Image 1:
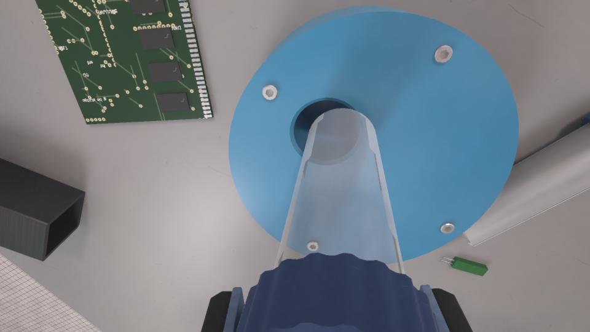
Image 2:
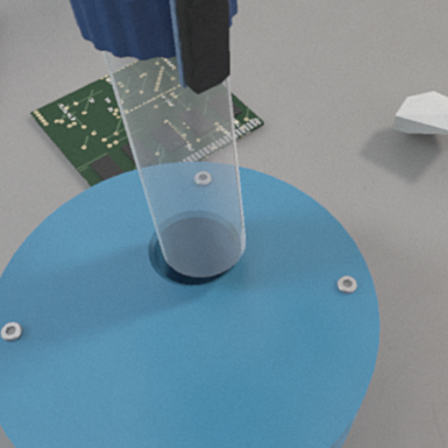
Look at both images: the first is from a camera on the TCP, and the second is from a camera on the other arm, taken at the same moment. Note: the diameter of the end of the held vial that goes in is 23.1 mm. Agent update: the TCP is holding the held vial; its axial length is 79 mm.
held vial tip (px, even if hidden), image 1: [341, 139]
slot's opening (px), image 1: [326, 133]
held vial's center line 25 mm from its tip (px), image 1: [340, 177]
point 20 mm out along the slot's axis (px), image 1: [327, 159]
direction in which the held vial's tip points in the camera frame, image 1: [0.14, -0.47, 0.87]
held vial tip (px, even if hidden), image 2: [204, 244]
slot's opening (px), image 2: [194, 247]
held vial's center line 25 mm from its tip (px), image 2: [191, 181]
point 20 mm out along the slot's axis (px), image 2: [187, 204]
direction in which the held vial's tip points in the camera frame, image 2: [0.03, 0.56, 0.83]
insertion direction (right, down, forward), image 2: [-0.01, 0.51, 0.86]
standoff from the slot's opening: 6.8 mm
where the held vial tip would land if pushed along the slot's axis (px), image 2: [206, 258]
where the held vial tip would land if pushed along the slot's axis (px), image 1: [340, 131]

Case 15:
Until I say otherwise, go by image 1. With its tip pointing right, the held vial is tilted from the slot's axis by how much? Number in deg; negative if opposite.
+4

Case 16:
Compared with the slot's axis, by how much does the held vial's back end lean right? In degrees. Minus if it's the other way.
-4

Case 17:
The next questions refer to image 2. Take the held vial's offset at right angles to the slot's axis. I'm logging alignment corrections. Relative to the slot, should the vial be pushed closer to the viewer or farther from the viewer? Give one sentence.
It should be pushed farther from the viewer.

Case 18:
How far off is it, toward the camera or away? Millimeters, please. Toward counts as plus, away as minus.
+4.3 mm

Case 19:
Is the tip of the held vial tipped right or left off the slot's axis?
right

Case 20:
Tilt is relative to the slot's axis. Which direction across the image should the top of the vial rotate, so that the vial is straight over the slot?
Right

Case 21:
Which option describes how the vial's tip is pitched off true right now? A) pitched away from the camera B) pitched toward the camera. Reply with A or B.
B
